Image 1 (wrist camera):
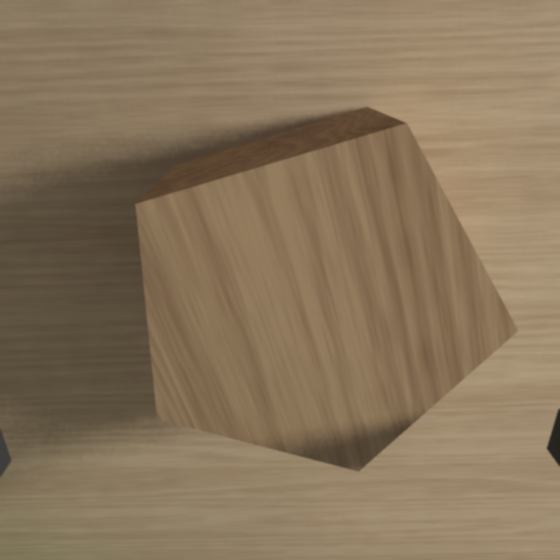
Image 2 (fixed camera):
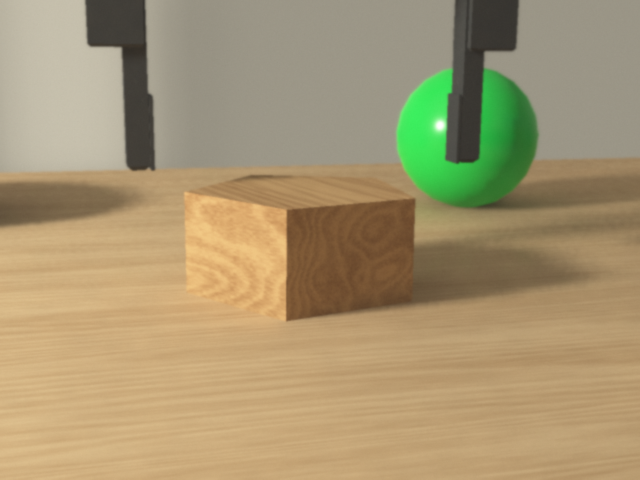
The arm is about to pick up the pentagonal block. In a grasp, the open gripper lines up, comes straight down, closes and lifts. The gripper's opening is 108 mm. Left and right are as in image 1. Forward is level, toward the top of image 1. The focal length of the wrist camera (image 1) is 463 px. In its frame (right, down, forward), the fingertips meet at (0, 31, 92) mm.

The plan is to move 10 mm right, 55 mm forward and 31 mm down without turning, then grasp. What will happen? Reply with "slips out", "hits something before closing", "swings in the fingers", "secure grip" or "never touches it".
slips out

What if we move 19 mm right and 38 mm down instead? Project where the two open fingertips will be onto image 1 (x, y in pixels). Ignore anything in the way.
(150, 337) and (545, 329)
